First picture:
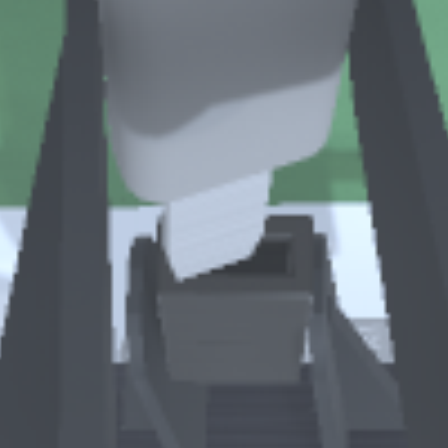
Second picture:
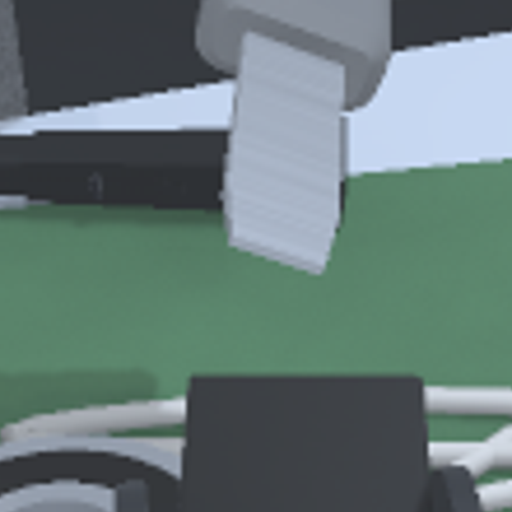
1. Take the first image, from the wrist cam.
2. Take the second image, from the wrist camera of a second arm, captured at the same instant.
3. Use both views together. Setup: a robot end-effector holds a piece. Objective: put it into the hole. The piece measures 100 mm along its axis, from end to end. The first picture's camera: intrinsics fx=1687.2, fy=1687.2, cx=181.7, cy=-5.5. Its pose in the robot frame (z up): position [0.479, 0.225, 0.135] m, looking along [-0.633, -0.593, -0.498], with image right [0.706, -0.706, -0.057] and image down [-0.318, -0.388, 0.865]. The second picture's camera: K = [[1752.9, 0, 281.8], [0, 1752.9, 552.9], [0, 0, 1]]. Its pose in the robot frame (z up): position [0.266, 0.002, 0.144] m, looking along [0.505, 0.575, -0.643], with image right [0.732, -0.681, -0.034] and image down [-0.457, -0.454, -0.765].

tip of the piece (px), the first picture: (212, 264)
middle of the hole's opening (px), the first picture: (235, 254)
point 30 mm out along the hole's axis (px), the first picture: (236, 173)
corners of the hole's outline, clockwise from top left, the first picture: (181, 236), (289, 237), (289, 272), (180, 271)
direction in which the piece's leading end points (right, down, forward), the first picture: [0.00, 0.46, 0.89]
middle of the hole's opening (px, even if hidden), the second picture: (305, 420)
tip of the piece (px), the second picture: (277, 256)
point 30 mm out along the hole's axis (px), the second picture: (306, 211)
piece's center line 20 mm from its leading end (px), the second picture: (286, 138)
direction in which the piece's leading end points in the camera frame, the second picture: [-0.04, 0.68, -0.73]
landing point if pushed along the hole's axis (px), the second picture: (274, 367)
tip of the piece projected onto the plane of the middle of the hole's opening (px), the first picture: (213, 299)
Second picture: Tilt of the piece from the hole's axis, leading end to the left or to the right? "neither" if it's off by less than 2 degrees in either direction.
neither
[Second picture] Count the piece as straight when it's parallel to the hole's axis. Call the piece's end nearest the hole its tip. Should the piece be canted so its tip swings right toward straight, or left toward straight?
Right
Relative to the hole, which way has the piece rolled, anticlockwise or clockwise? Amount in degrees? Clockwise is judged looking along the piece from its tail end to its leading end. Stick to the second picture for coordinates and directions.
20 degrees anticlockwise
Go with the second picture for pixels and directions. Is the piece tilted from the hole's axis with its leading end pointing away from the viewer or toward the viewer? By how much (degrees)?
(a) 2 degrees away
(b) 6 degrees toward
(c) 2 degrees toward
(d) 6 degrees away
c
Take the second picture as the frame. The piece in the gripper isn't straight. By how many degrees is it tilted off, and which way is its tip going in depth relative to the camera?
2°, tip toward the camera
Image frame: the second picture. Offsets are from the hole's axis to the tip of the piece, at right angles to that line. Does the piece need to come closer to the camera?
No.
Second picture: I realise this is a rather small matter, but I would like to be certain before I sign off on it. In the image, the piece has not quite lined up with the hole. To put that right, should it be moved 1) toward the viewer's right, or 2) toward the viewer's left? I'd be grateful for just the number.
1
